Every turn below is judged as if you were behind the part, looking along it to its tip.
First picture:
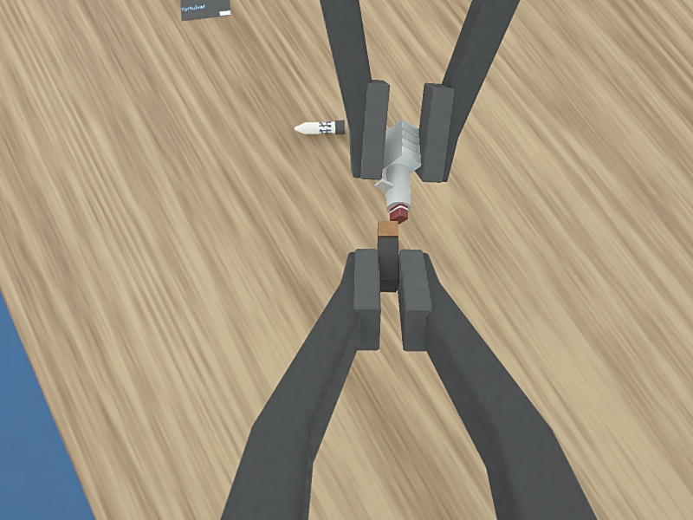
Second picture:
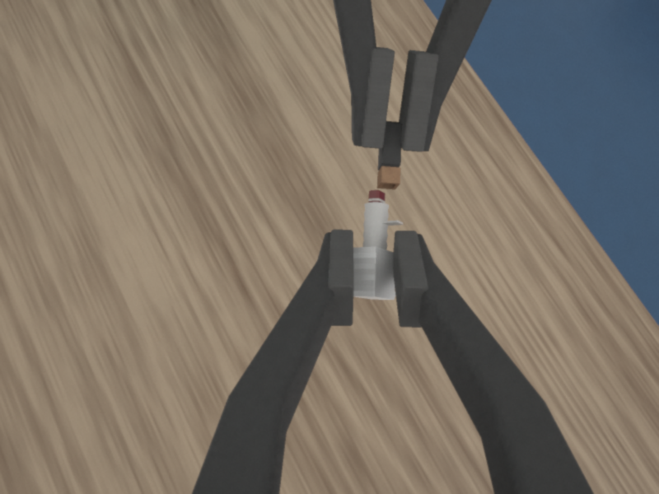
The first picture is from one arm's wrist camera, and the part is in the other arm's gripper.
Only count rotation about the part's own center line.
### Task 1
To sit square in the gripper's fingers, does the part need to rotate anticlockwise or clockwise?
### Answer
clockwise

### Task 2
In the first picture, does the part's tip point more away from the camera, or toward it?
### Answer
toward

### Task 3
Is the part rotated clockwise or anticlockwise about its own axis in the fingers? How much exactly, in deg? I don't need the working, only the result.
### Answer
31° anticlockwise
